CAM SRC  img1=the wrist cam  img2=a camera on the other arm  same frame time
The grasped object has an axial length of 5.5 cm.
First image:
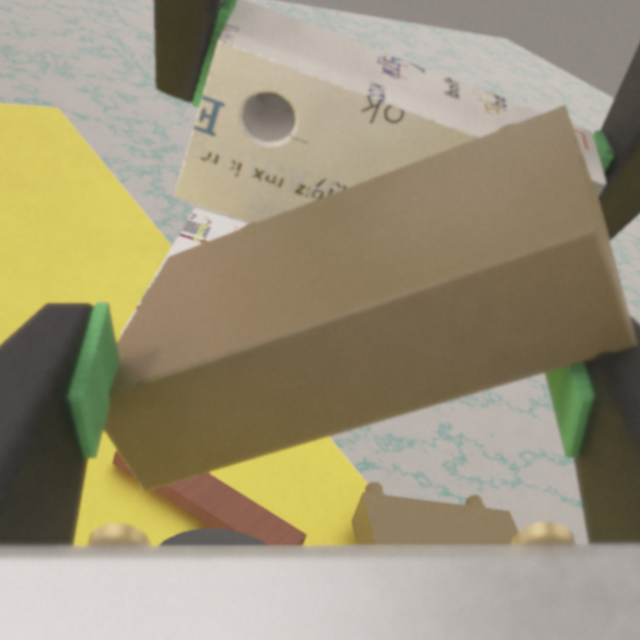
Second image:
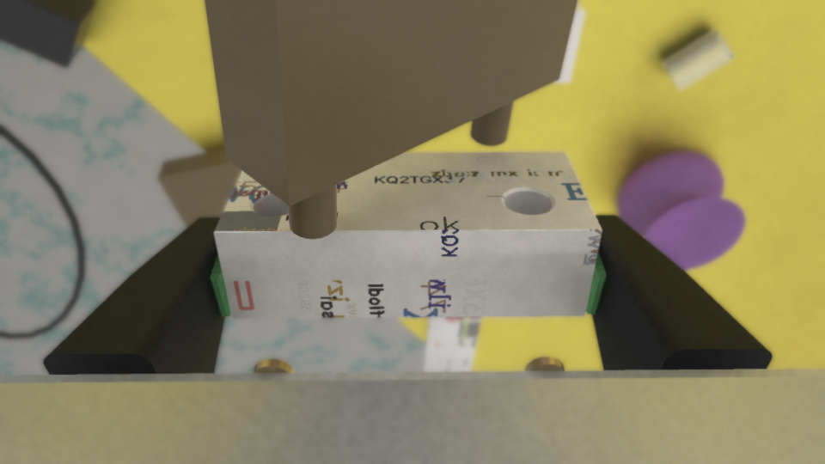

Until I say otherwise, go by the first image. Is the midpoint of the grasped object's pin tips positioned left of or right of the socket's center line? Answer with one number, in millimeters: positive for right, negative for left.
-2.9

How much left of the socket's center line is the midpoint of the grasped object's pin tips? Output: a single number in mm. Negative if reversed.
2.9

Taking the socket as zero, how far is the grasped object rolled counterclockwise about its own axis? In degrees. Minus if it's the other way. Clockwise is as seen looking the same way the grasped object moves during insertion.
45

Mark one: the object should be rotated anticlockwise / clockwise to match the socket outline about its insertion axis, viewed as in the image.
clockwise

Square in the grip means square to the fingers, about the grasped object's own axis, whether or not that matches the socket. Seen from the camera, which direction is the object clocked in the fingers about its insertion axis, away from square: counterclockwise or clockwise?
counterclockwise

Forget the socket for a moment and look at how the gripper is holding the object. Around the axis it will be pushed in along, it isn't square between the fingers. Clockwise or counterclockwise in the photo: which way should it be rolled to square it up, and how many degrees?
clockwise, 25 degrees

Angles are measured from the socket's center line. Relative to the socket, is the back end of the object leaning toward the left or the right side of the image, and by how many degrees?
Toward the left side, 2 degrees

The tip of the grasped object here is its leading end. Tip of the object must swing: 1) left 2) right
1

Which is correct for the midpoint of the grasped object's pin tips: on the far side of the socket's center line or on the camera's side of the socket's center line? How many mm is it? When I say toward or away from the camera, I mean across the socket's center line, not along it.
Far side, 4.4 mm

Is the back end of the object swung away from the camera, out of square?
No

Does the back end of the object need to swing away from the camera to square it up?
Yes
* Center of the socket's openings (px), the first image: (400, 167)
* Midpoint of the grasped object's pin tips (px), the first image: (381, 195)
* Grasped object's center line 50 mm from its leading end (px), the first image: (347, 355)
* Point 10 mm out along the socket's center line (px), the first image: (398, 196)
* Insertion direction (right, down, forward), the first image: [0.09, -0.60, 0.79]
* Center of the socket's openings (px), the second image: (403, 201)
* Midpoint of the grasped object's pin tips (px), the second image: (410, 177)
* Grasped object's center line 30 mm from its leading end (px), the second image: (423, 19)
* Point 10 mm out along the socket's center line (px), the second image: (402, 152)
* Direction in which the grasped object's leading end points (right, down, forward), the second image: [-0.07, 0.78, 0.63]
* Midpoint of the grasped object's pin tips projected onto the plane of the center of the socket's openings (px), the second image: (410, 187)
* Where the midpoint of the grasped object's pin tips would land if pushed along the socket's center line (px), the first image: (381, 189)

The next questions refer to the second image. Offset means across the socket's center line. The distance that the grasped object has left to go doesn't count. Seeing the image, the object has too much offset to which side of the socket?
The right
